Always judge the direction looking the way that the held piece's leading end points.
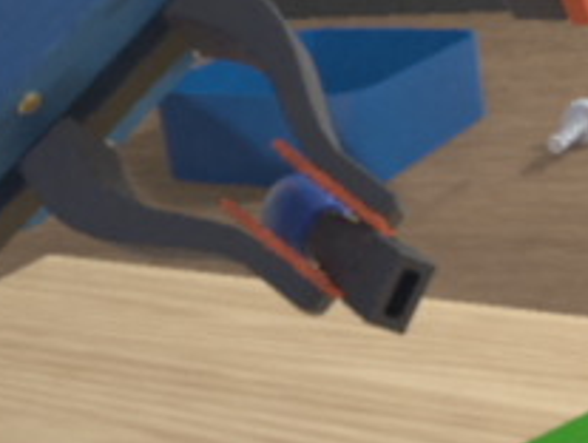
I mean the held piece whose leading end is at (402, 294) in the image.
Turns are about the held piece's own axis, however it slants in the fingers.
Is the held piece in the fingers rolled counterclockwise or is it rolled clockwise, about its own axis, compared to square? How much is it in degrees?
clockwise, 16 degrees
